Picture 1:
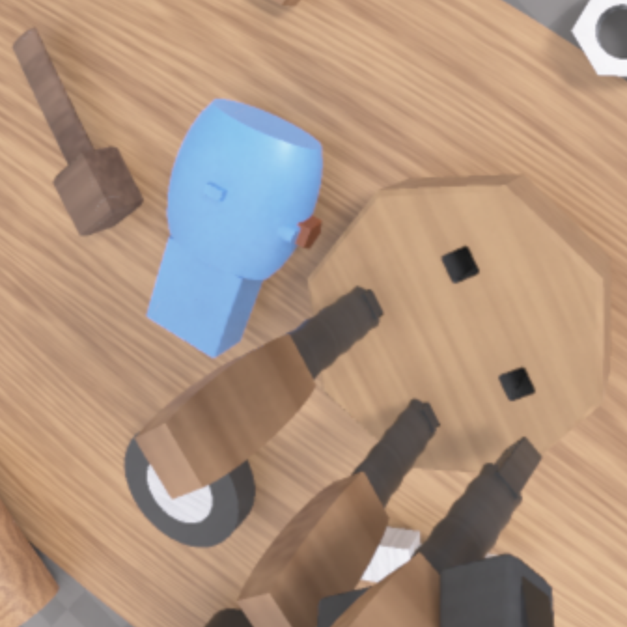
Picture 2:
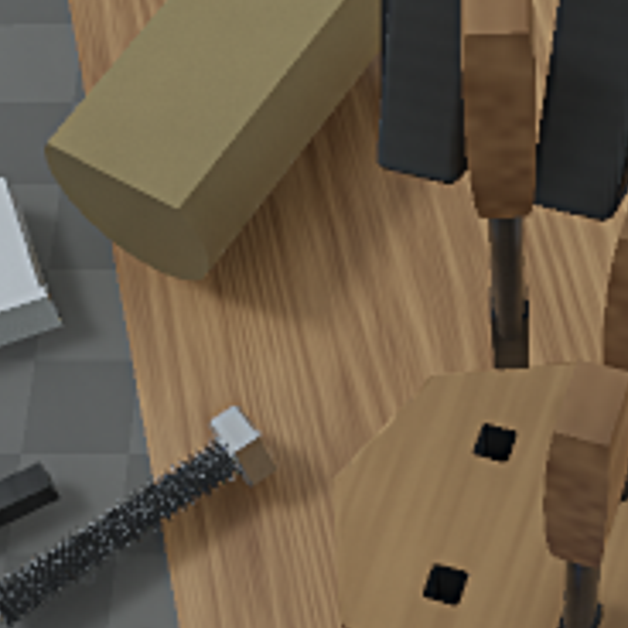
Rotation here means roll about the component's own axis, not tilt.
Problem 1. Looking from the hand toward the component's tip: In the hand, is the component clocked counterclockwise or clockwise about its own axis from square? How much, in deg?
Counterclockwise, 18°
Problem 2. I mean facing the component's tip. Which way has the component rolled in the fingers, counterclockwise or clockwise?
Clockwise
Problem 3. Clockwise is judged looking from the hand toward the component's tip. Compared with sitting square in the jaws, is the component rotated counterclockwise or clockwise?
Counterclockwise
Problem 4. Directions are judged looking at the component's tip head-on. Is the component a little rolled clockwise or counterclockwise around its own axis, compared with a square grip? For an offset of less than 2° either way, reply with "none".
Clockwise
